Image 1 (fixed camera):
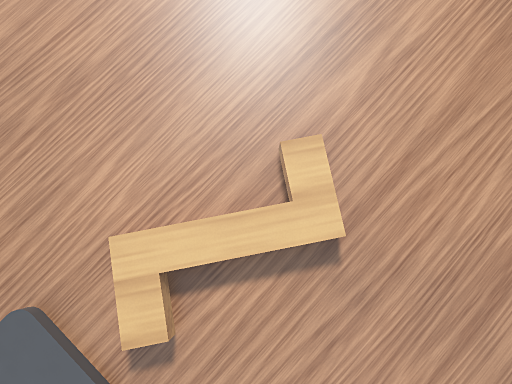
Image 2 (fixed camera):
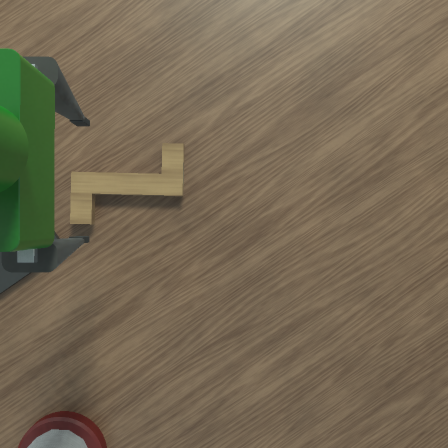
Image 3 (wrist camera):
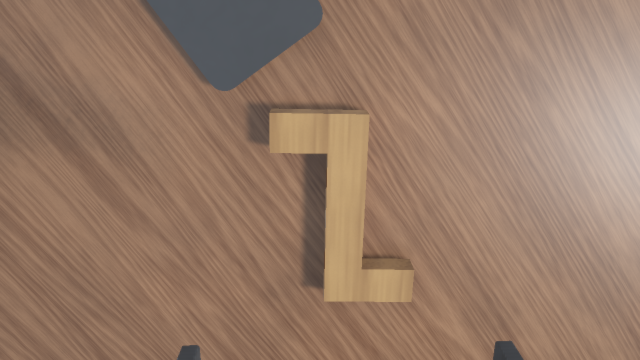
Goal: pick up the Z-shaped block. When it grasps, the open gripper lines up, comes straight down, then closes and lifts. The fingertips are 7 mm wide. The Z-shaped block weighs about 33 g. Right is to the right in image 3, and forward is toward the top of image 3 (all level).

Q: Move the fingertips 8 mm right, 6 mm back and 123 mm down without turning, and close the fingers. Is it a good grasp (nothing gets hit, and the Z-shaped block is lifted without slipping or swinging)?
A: No.

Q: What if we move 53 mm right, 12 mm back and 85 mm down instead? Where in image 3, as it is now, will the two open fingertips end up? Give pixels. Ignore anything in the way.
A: (356, 258) and (534, 256)

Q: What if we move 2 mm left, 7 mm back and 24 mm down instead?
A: (213, 330) and (460, 326)
